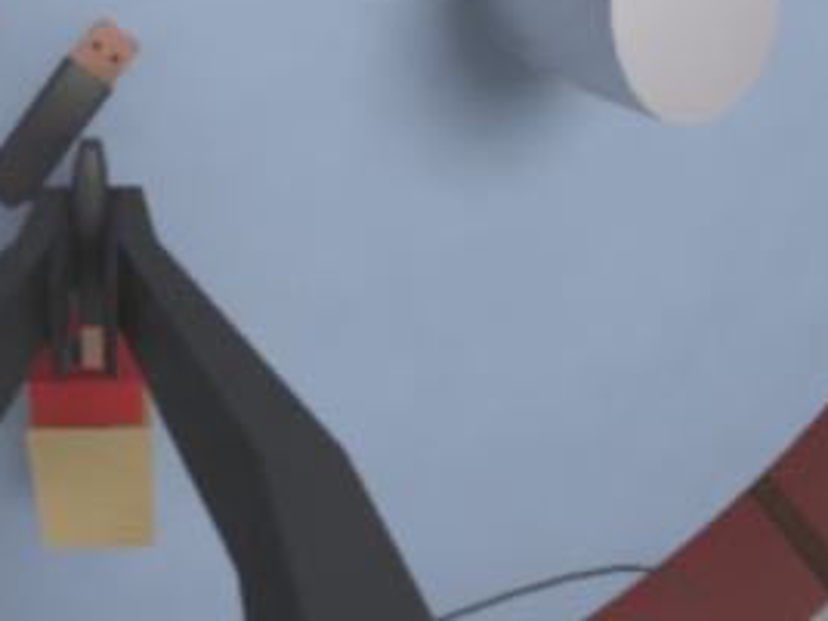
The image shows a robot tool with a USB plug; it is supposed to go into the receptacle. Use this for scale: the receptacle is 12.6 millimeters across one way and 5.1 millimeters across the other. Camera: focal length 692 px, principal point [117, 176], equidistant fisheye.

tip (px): [93, 354]
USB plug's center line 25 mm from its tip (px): [91, 262]
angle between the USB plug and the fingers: 90 degrees
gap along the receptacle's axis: 2.0 mm
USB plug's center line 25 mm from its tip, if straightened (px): [86, 262]
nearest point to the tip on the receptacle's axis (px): [78, 342]
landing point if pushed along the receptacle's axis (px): [93, 361]

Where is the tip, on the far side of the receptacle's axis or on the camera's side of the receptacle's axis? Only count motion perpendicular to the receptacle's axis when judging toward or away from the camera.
camera's side

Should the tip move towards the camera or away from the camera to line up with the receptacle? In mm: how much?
5.4 mm away

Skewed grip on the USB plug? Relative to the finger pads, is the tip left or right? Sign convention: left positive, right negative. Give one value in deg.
0

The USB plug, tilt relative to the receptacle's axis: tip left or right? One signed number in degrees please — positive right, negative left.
-3
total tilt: 3 degrees
